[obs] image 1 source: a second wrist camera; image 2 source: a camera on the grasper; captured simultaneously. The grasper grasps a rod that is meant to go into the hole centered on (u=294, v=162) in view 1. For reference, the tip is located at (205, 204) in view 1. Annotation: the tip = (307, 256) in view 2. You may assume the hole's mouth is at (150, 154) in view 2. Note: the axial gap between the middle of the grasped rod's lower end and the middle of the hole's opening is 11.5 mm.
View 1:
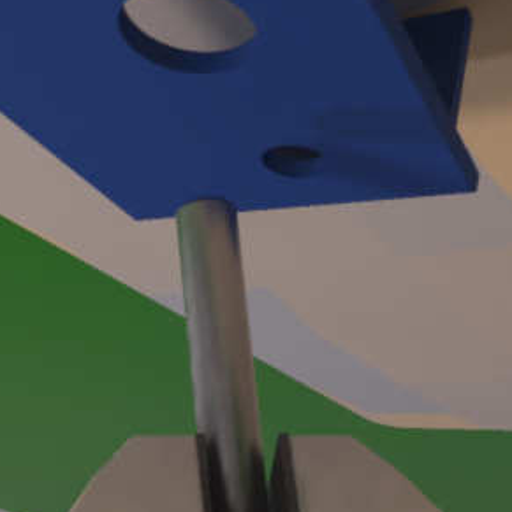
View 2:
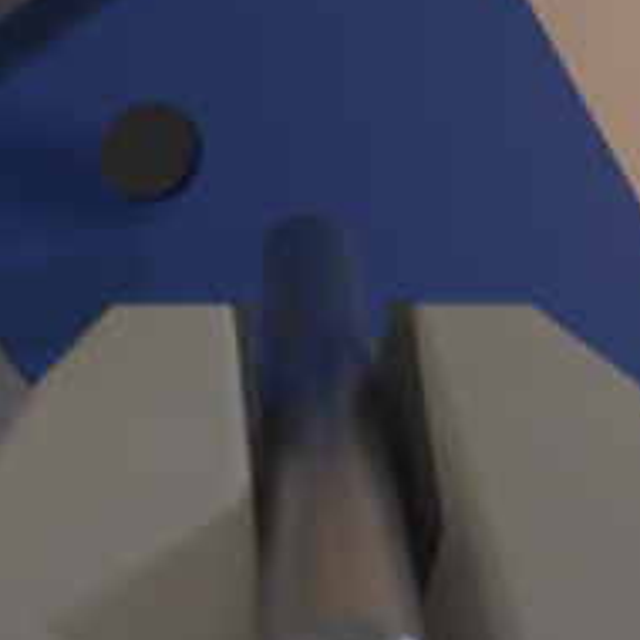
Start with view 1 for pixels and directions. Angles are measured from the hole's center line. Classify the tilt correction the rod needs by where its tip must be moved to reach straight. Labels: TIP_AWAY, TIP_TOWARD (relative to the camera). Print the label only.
TIP_AWAY
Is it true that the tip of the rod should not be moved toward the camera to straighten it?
Yes
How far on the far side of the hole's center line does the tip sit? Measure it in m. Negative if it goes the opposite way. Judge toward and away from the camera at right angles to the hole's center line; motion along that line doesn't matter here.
-0.0072
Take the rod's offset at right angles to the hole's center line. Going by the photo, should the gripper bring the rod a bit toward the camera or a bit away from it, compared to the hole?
A bit away from the camera, 7.2 mm.
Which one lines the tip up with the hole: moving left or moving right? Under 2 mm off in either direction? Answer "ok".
right
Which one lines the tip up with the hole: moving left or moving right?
right
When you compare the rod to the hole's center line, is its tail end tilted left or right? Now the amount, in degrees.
right, 16°
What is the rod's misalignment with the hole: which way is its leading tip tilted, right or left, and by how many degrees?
Left, 16 degrees
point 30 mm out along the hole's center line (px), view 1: (257, 368)
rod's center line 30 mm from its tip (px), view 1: (228, 431)
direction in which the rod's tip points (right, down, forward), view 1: [-0.09, -0.99, 0.12]
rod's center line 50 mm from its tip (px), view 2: (328, 489)
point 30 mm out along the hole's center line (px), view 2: (242, 254)
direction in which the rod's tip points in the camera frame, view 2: [0.09, -0.32, 0.94]
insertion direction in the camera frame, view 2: [-0.19, -0.35, 0.92]
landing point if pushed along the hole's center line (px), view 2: (269, 218)
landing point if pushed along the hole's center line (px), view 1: (220, 124)
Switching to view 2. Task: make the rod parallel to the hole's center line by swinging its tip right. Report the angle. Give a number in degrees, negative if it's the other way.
-16
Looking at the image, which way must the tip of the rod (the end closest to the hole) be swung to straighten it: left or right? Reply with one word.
left
